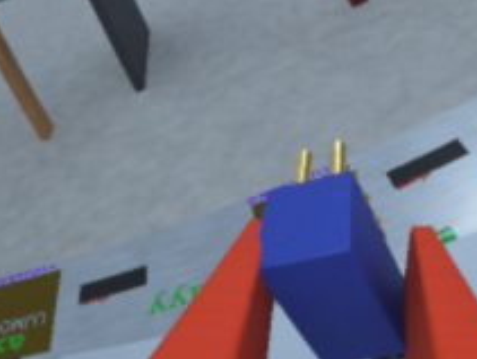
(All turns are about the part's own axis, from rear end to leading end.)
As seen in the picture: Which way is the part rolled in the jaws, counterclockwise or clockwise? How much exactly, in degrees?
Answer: 22° counterclockwise
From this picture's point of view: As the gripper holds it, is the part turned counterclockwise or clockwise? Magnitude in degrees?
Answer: 22° counterclockwise
